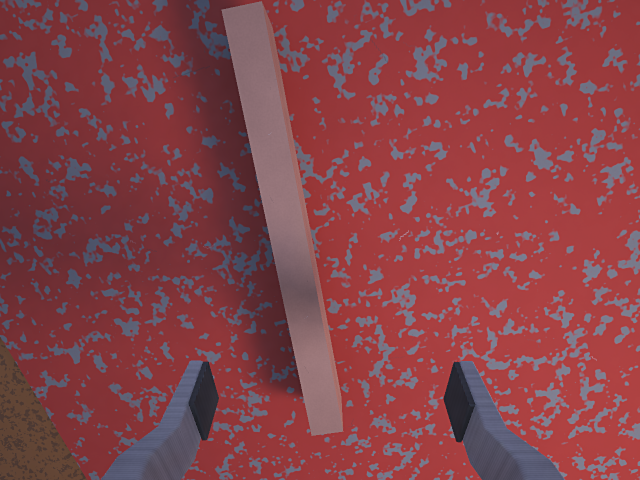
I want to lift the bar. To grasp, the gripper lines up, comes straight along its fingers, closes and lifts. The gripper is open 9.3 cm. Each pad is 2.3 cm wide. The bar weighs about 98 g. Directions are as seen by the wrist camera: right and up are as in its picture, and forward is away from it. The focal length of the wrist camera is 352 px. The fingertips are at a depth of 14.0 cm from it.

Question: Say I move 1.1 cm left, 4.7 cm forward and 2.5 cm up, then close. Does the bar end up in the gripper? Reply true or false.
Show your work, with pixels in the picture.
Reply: Open fingertips: [219, 298] and [394, 298]
Their height above the table: 1.8 cm
Way in: clear.
The fingers overlap it by 1.6 cm from their tips.
Width at the pads: 2.1 cm
Once gripped, the pads press on it head-on.
Weight: about 98 g
Center of mass: [293, 240]
The pads can hold that.
Answer: true

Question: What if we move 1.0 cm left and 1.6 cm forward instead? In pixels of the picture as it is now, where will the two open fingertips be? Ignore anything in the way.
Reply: [203, 365] and [412, 366]

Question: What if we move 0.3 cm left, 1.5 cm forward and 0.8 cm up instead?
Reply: [216, 348] and [427, 348]

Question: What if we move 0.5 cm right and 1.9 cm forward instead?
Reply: [237, 363] and [443, 363]

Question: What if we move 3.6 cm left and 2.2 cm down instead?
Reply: [124, 433] and [356, 435]

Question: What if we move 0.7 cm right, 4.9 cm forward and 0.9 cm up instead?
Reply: [253, 328] and [426, 327]

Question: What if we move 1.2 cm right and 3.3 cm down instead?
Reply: [243, 462] and [477, 464]
